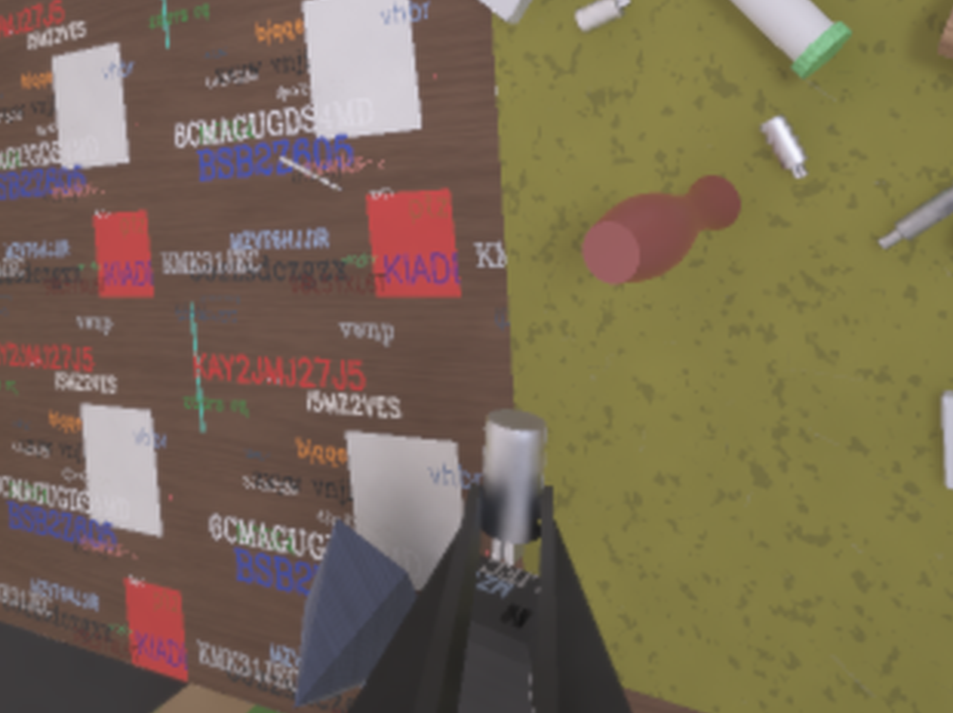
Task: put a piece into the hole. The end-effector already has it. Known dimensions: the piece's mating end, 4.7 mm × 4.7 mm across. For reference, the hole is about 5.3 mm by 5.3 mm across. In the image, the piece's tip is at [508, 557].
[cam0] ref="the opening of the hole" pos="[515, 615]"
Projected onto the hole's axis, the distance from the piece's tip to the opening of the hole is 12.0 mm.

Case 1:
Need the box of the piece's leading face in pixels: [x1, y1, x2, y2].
[492, 548, 523, 565]
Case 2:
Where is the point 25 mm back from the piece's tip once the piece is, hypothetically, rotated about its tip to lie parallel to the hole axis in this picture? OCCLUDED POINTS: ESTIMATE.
[504, 438]
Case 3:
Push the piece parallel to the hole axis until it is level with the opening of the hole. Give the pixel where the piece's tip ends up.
[510, 613]
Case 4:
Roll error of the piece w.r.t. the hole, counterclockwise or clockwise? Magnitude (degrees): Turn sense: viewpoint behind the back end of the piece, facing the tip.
Unclear from this view: somewhere between 5.0° clockwise and 38.0° counterclockwise. A closer look or another angle would help.
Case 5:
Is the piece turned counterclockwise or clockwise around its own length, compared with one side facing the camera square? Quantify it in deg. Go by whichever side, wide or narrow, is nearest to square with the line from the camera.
Hard to tell from this view: somewhere between 40.0° clockwise and 3.0° counterclockwise. I'd look again from closer, or from another side.
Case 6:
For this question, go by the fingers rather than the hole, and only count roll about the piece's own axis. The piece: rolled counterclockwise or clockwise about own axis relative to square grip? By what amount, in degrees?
Hard to tell from this view: probably between 44.0° clockwise and 1.0° clockwise. A closer look or another angle would help.
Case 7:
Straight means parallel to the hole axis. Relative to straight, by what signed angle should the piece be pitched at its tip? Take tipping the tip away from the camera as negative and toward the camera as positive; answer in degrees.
-4.2°
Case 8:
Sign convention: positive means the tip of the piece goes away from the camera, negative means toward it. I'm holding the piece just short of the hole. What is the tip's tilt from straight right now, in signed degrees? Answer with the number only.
-4.2
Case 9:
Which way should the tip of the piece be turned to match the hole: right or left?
Right
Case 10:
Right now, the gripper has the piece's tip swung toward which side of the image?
Left
